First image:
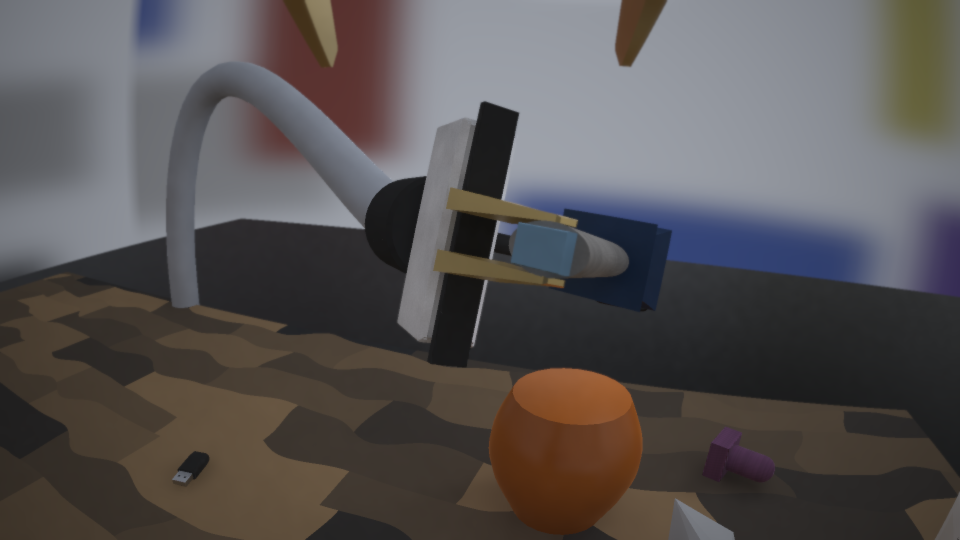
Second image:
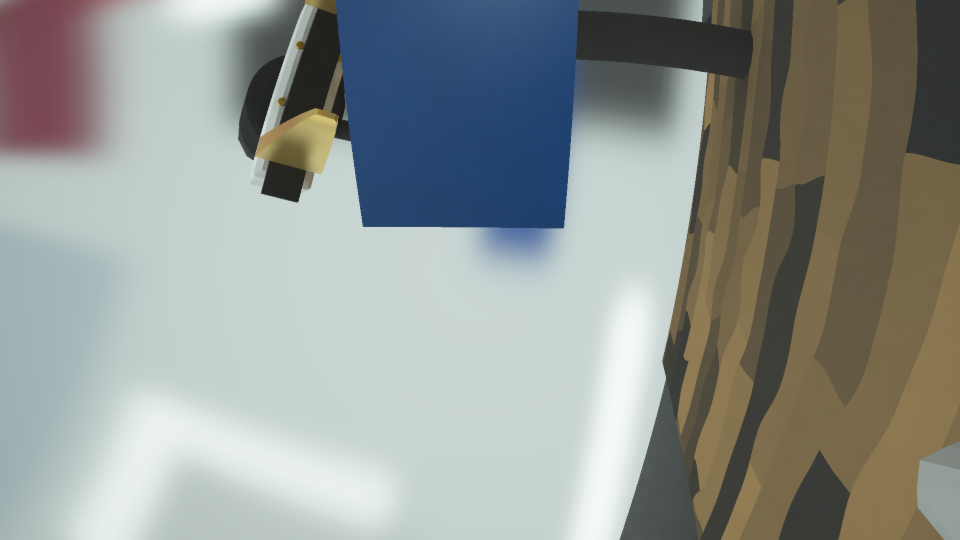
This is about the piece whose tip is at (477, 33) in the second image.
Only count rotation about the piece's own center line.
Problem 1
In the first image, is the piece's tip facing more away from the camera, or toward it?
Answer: toward
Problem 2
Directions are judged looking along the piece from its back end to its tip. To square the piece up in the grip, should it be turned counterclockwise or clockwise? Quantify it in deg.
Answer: 1 degree clockwise
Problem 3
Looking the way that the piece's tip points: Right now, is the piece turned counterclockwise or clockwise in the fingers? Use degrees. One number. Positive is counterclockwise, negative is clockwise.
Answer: +1
